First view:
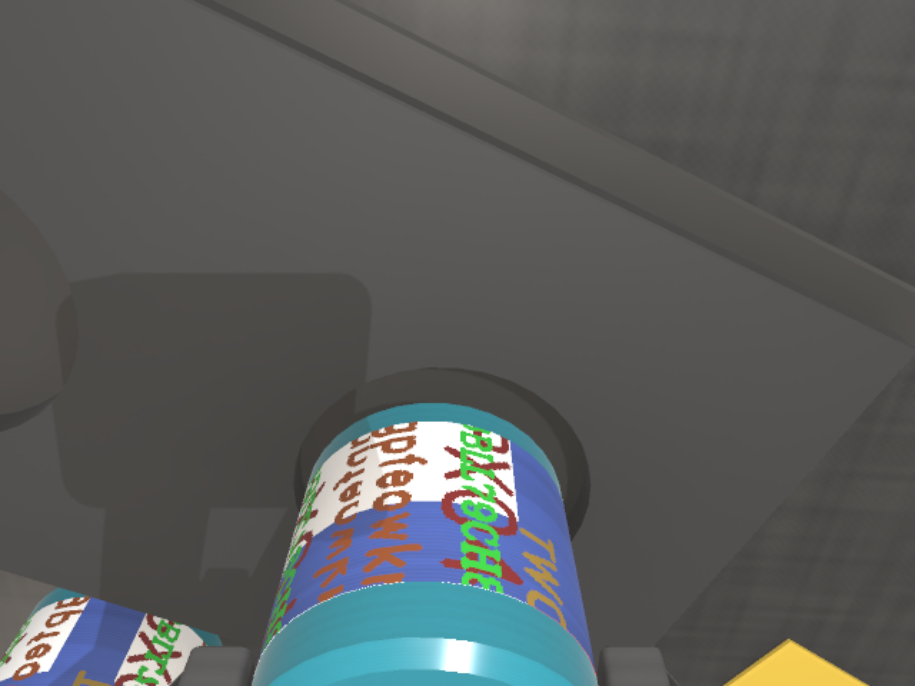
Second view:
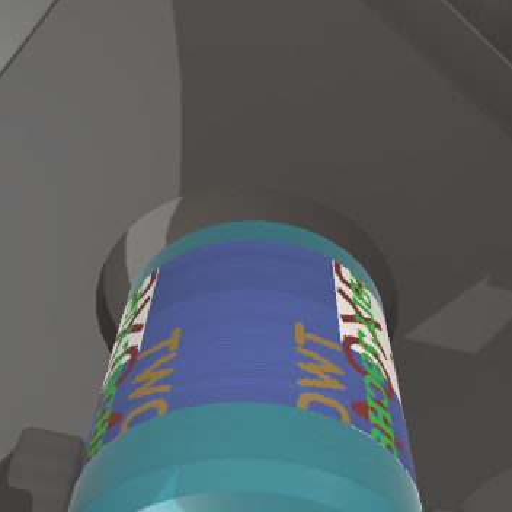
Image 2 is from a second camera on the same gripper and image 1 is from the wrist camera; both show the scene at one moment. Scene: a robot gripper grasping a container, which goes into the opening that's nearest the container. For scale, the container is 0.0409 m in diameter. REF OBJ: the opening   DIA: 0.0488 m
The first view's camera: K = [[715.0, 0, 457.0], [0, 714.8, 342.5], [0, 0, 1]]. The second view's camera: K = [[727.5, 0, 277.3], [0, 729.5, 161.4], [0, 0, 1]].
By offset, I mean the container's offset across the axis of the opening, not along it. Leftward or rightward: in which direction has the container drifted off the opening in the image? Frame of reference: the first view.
Leftward
